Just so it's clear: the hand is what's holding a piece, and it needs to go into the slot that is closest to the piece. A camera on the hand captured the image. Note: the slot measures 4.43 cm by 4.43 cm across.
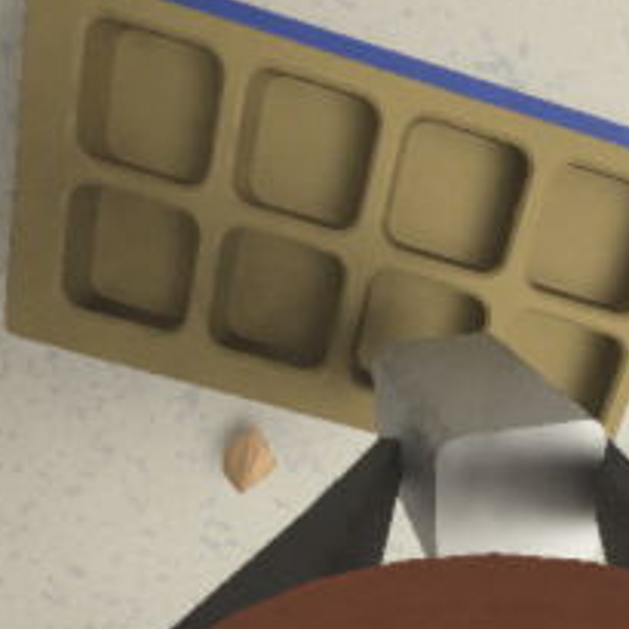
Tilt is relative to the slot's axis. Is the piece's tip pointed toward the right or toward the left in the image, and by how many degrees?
Toward the left, 20°

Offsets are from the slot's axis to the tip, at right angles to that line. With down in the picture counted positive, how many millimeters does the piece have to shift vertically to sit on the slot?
-7.6 mm

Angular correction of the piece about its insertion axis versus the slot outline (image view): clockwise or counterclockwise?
clockwise

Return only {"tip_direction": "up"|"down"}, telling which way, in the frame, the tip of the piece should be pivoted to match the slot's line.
{"tip_direction": "down"}

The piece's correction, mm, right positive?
-11.6 mm
